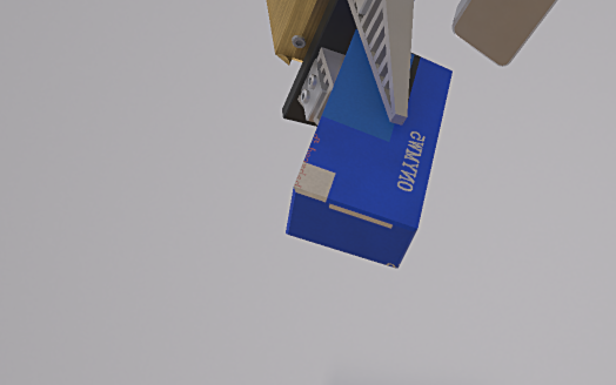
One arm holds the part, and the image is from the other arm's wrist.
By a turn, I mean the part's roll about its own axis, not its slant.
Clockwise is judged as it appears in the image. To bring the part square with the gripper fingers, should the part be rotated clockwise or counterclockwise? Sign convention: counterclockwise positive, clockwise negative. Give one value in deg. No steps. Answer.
-10

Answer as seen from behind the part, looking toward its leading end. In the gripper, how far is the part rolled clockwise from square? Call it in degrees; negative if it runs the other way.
10

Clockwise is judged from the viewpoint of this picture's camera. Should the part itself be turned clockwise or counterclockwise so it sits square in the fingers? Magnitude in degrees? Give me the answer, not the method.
10 degrees clockwise
